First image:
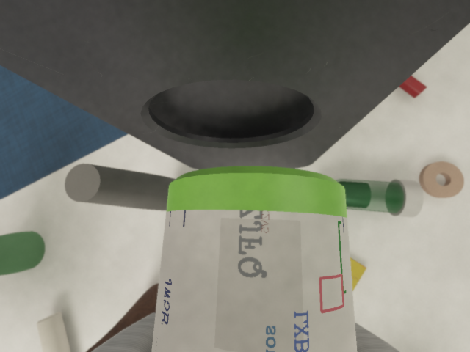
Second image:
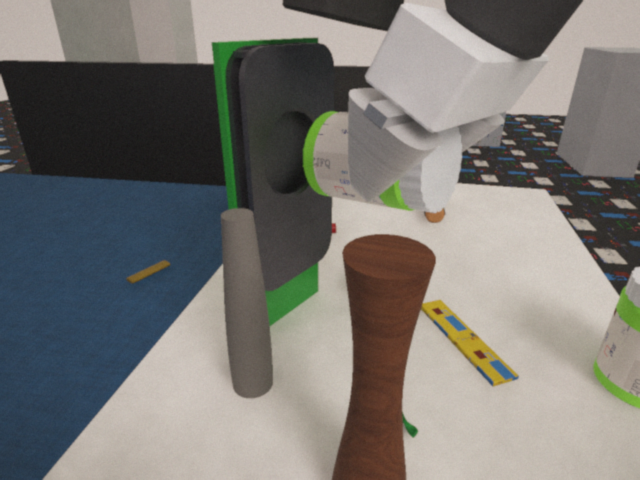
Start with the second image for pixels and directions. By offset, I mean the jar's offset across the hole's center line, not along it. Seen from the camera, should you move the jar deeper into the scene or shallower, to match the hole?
Shallower

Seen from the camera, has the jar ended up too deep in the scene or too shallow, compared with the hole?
Too deep

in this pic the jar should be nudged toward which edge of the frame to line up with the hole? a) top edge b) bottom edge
b

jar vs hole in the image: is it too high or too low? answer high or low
high

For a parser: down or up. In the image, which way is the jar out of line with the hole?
up

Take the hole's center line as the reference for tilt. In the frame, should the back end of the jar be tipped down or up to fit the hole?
down

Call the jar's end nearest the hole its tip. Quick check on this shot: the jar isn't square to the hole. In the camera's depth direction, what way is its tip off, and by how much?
Away from the camera, 3°

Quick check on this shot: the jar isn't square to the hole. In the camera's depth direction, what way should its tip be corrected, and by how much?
Toward the camera, 3°
